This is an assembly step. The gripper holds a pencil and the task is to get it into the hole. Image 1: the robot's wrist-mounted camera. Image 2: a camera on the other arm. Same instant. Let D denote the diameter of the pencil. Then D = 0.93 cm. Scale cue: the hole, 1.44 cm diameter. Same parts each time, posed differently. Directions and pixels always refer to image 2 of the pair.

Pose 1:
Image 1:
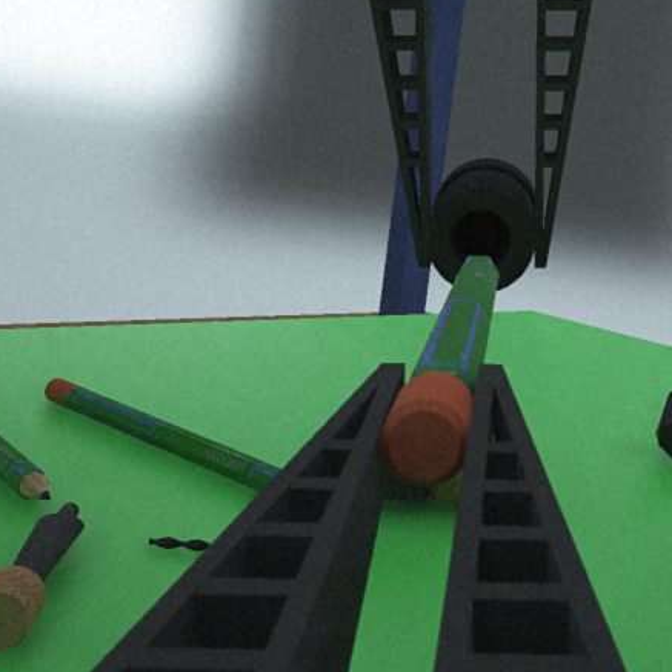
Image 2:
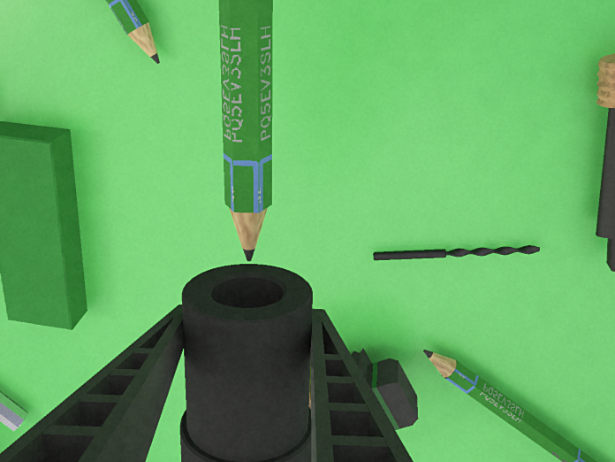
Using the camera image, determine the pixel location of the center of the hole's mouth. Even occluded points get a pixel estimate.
(247, 289)
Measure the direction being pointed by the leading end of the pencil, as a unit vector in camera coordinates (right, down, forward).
[-0.01, 0.91, 0.42]

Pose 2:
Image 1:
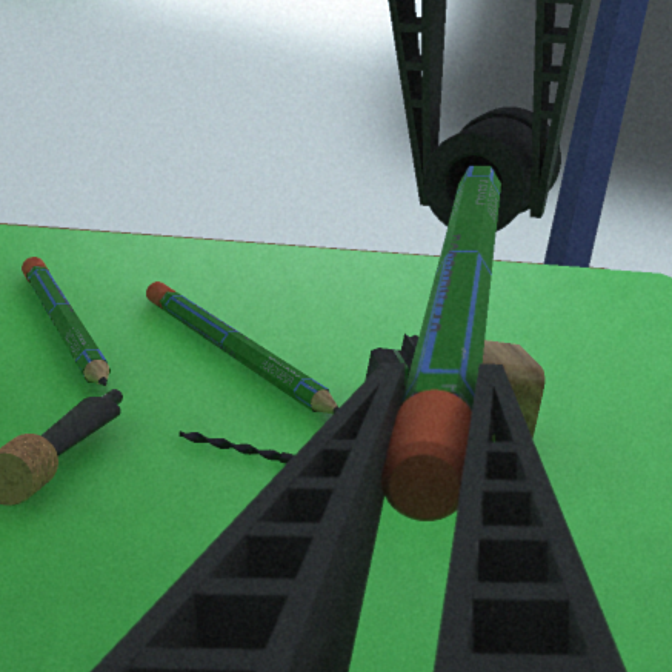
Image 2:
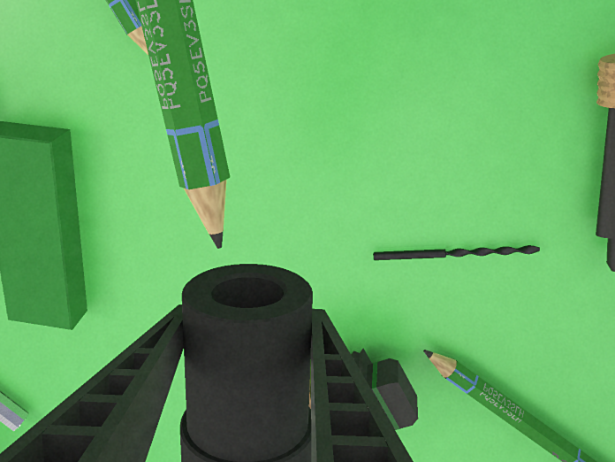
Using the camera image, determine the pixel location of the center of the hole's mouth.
(247, 289)
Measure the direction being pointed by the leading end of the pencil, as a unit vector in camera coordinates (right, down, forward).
[0.18, 0.95, 0.27]

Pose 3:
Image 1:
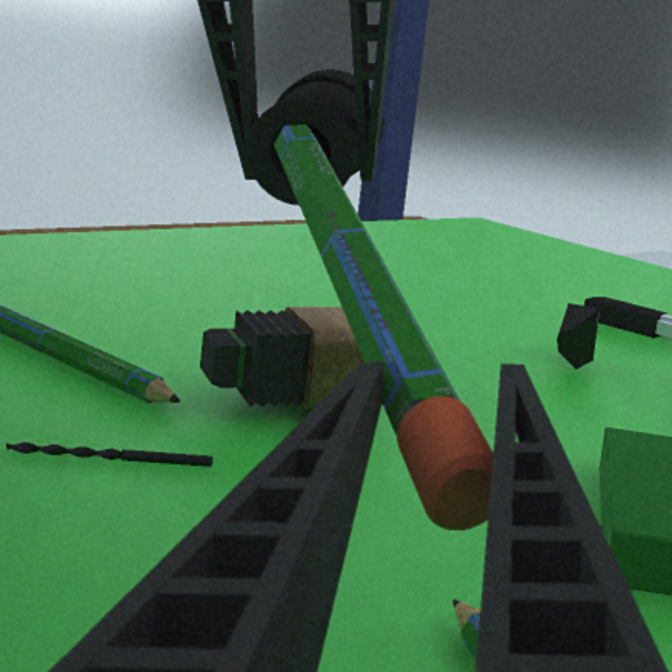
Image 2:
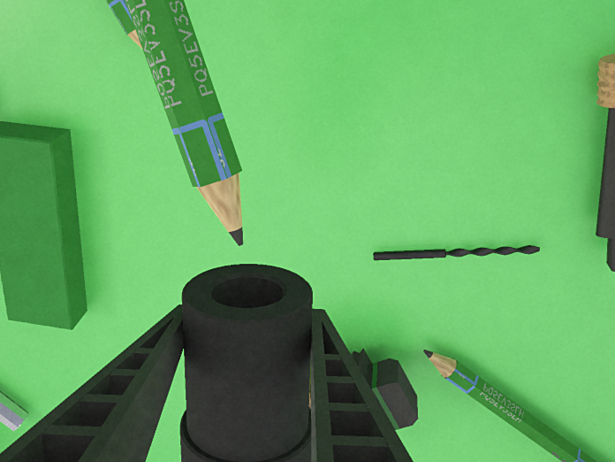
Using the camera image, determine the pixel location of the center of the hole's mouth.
(247, 289)
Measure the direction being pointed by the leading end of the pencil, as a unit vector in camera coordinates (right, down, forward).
[0.31, 0.93, 0.20]

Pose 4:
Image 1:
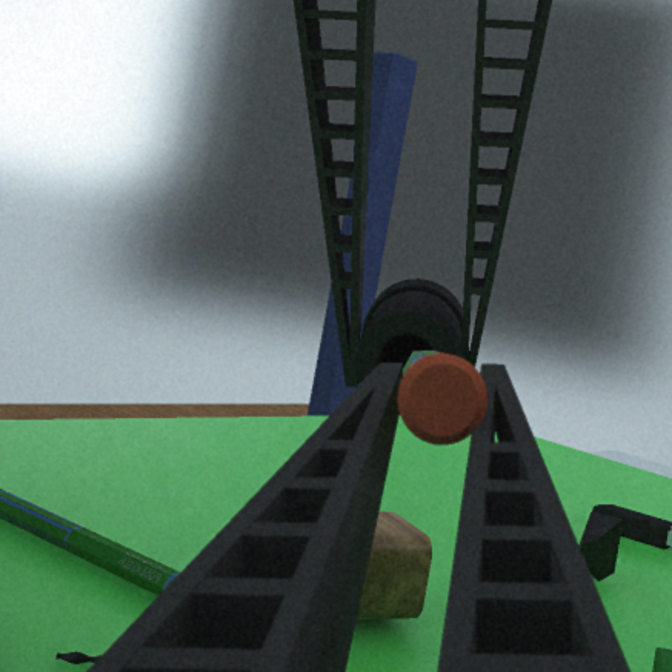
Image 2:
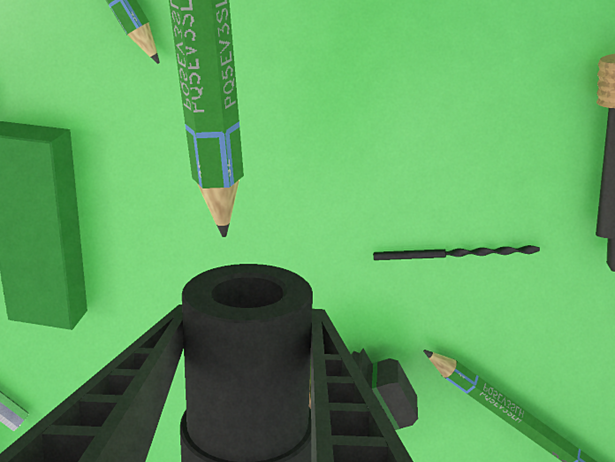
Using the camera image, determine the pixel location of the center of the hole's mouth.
(247, 289)
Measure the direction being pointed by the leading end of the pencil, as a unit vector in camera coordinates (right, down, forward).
[0.04, 0.86, 0.51]
